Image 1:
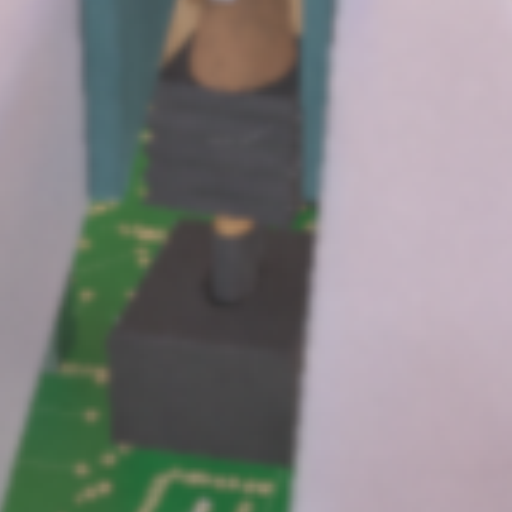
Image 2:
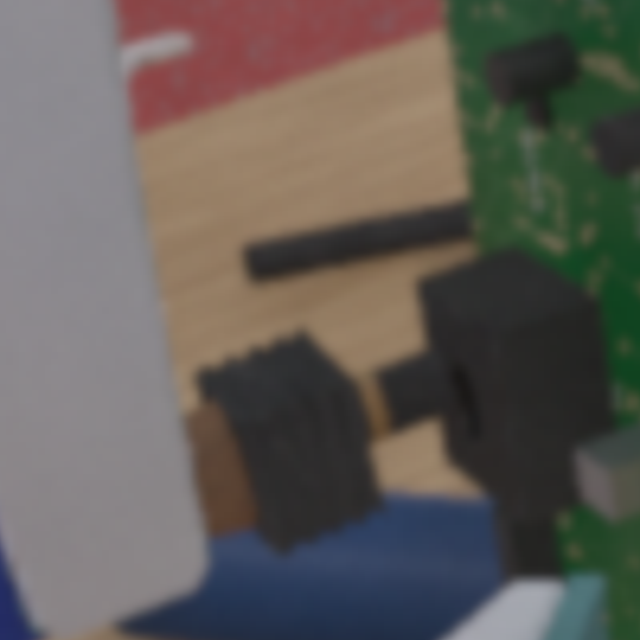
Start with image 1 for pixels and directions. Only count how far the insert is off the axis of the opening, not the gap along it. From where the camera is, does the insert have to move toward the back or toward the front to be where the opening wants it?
back
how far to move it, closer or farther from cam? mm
farther, 3 mm
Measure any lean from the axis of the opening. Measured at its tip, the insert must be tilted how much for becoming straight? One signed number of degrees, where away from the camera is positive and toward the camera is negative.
+2°
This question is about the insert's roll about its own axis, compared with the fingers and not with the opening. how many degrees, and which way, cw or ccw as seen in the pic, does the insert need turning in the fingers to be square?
12° ccw
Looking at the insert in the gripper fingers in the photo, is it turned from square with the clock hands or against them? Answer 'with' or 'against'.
with
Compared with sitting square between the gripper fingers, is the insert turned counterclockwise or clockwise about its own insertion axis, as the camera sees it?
Clockwise
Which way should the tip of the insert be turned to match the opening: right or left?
Right
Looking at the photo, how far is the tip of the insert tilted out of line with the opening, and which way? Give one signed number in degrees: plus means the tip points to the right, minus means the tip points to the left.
-3°
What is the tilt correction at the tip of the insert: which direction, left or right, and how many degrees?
Right, 3°
